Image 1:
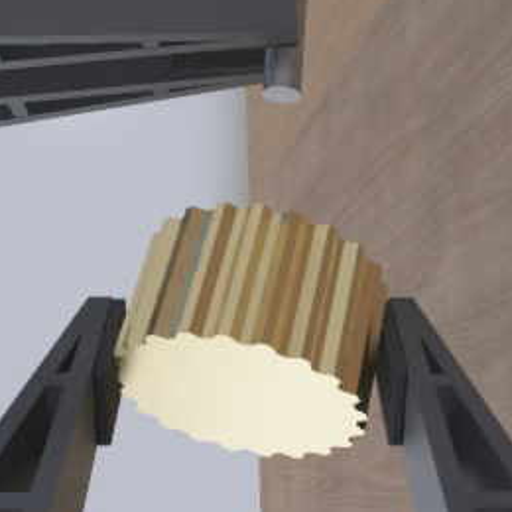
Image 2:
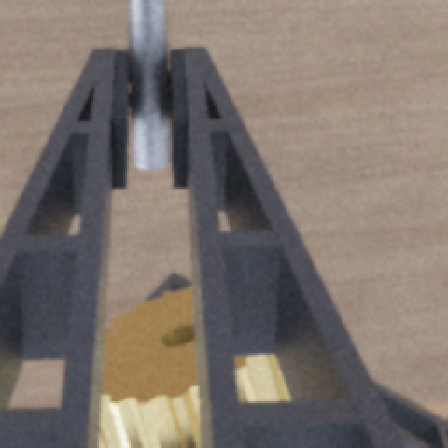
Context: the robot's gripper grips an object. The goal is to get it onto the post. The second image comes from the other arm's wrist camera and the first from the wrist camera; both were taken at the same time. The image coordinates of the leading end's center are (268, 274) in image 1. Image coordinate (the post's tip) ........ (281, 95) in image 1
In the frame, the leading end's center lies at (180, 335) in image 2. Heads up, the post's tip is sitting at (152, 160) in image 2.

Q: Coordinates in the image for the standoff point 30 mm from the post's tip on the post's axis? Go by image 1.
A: (268, 274)
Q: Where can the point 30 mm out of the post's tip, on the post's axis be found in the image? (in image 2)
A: (158, 331)
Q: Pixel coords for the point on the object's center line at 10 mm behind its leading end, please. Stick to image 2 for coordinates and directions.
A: (197, 392)
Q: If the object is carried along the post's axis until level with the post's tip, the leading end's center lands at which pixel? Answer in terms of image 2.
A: (175, 159)
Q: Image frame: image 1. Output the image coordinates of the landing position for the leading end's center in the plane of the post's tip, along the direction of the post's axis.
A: (282, 85)
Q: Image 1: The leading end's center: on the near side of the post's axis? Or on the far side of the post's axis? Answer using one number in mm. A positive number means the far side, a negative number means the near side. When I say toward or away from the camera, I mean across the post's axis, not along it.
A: -3.6
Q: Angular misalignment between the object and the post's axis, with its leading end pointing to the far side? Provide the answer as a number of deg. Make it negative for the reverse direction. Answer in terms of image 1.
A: +15
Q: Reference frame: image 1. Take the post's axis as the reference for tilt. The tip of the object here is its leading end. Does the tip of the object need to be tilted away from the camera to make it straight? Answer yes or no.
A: no
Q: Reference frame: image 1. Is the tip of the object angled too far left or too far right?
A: Too far right
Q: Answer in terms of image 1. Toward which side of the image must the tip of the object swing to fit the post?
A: Left
